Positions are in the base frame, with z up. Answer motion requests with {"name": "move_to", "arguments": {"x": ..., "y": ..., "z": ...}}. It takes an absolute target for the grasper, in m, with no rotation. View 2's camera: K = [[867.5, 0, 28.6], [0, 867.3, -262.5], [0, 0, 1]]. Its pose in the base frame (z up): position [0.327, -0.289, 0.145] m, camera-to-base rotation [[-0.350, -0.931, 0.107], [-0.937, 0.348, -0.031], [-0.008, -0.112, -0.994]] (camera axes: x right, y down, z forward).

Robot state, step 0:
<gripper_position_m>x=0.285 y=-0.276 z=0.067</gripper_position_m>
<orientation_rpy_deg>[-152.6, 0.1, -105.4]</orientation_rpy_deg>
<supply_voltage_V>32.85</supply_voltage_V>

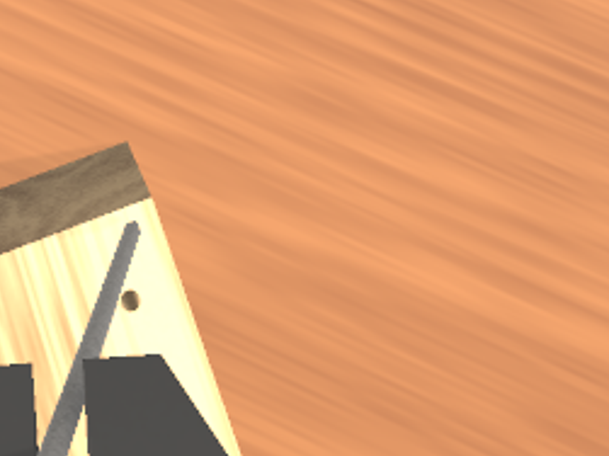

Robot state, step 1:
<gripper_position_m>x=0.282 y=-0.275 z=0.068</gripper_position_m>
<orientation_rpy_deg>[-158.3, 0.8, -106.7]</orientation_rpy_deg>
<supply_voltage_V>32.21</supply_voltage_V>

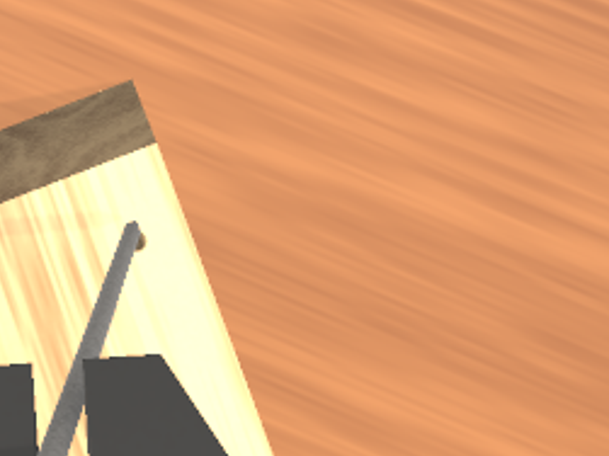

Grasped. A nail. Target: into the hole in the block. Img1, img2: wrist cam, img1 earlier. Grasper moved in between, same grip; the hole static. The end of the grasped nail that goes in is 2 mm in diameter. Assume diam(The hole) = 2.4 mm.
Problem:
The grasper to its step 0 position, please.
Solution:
{"name": "move_to", "arguments": {"x": 0.285, "y": -0.276, "z": 0.067}}
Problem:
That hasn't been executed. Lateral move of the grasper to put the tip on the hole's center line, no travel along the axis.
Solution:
{"name": "move_to", "arguments": {"x": 0.279, "y": -0.274, "z": 0.068}}
